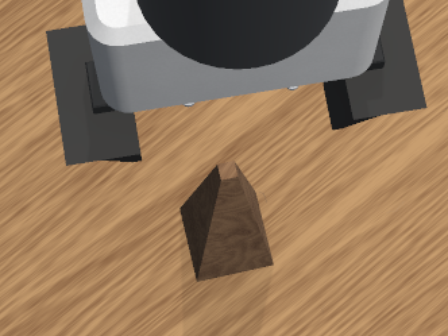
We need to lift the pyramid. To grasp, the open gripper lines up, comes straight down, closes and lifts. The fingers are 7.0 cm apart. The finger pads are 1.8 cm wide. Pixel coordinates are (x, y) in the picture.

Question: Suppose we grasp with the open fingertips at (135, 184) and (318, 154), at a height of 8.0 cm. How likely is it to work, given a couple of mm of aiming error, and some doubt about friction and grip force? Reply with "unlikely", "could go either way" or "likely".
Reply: likely
